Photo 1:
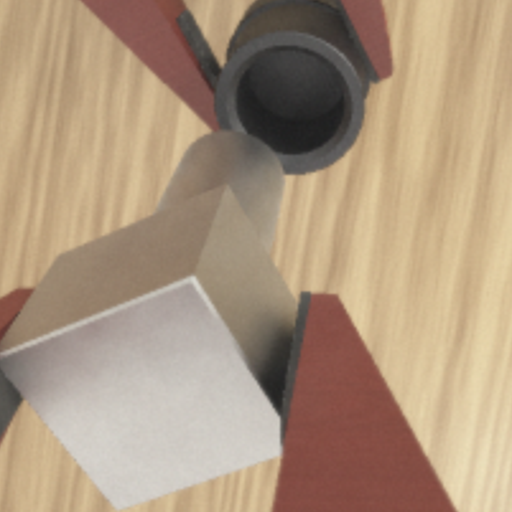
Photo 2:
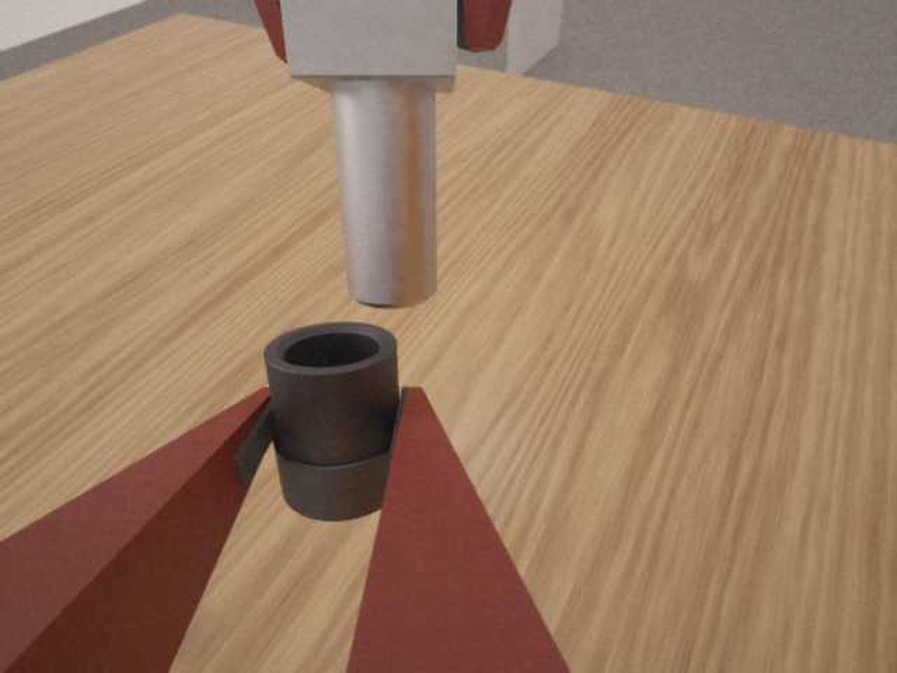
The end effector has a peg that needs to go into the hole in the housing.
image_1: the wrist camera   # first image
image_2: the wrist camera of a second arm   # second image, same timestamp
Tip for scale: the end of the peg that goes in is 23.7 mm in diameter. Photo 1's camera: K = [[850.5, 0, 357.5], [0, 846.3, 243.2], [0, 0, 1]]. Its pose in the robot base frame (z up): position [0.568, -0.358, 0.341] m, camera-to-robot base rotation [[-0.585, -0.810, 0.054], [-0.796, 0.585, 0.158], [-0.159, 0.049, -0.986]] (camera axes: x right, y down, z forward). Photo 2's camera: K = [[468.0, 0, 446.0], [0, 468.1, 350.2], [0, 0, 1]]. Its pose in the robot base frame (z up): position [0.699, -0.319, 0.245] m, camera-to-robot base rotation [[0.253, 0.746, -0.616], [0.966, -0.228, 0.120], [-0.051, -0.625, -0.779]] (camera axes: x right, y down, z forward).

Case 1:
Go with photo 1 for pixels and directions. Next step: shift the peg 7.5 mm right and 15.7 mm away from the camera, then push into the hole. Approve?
No. That move goes the wrong way. Shift the peg 7.5 mm right and 15.7 mm toward the camera. Then slide it straight in.
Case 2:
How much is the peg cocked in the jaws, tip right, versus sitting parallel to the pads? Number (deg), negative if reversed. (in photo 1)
0.0
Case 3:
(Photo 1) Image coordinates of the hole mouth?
(289, 107)
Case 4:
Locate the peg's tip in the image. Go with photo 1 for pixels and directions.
(232, 176)
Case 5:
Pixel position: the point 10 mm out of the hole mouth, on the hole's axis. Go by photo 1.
(285, 122)
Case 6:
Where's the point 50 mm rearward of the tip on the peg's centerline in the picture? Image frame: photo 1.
(190, 295)
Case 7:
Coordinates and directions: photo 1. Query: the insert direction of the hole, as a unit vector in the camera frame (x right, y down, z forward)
[0.02, -0.48, 0.88]
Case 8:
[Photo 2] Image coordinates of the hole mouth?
(331, 343)
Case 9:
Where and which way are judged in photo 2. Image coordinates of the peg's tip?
(393, 297)
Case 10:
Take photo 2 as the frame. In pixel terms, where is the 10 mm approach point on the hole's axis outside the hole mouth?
(328, 308)
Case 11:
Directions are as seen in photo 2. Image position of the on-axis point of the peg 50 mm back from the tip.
(383, 84)
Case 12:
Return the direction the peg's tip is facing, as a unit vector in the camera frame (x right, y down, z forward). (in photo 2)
[0.00, 0.91, 0.41]
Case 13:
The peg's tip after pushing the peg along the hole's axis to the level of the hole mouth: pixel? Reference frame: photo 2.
(395, 335)
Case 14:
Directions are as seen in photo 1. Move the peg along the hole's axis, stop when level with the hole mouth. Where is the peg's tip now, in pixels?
(239, 157)
